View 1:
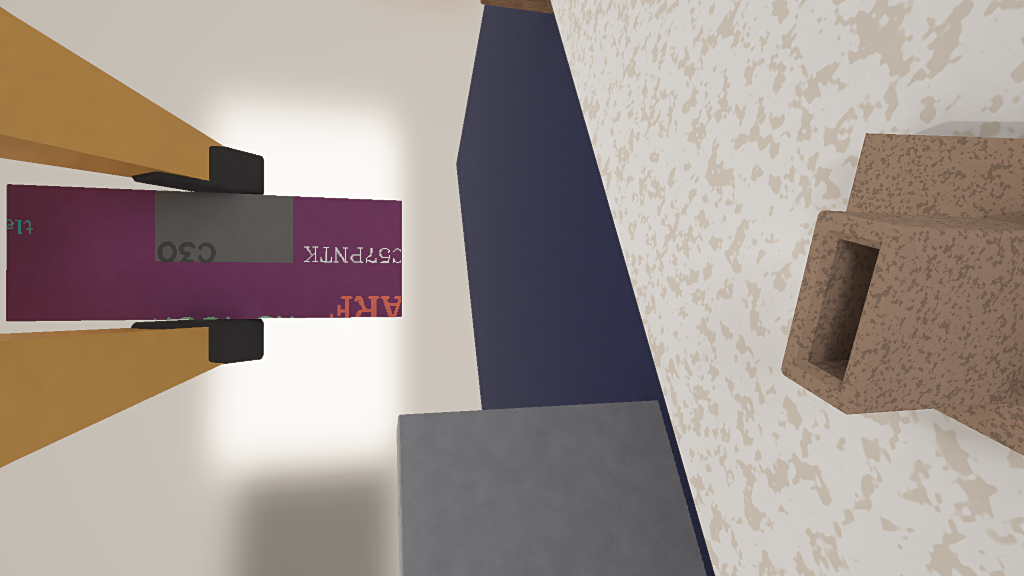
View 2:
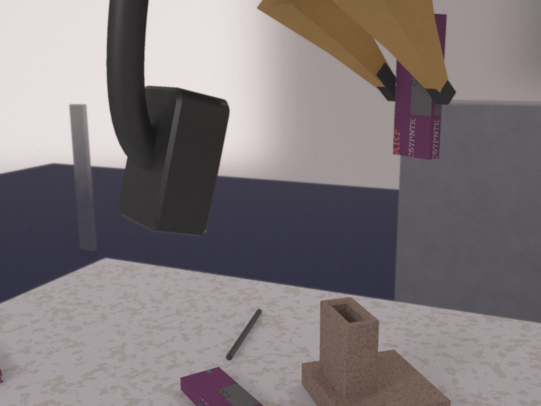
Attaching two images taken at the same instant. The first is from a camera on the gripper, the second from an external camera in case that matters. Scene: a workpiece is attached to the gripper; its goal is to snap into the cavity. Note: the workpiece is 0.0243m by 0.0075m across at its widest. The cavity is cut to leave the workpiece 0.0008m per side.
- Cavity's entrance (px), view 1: [834, 309]
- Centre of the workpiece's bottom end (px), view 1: [401, 259]
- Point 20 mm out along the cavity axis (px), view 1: [744, 310]
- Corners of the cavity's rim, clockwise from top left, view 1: [832, 238], [872, 249], [836, 381], [801, 361]
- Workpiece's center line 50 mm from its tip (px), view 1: [135, 255]
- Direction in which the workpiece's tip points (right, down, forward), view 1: [0.97, 0.00, 0.25]
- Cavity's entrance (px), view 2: [348, 310]
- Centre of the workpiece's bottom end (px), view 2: [415, 156]
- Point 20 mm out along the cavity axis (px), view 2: [349, 274]
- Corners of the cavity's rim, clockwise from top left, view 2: [331, 302], [346, 301], [367, 319], [350, 321]
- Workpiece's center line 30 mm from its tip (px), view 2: [418, 96]
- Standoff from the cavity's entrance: 79.5 mm
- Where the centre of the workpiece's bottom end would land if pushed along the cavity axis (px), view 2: [408, 302]
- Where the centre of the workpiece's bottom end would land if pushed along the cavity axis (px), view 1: [723, 264]
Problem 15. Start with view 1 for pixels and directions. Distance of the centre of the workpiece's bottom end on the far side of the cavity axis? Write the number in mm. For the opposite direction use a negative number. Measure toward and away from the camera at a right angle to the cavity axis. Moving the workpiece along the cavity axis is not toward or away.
33.8
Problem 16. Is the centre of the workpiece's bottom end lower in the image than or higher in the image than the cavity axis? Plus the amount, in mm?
Higher, 9.7 mm
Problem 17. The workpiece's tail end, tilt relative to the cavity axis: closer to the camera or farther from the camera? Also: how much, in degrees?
0.0°
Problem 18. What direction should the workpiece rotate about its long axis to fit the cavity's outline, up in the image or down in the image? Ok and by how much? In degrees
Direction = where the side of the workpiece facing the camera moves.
Down, 17.7°
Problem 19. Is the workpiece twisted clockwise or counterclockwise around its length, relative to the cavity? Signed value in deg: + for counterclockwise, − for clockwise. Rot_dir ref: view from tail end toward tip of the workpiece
17.7
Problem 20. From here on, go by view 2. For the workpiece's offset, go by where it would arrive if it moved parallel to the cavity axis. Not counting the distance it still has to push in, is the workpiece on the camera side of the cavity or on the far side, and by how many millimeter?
On the far side, 16.3 mm.
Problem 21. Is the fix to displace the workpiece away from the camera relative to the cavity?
No
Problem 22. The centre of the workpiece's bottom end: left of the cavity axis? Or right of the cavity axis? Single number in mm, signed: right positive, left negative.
31.2
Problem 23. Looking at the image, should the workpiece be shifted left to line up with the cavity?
Yes
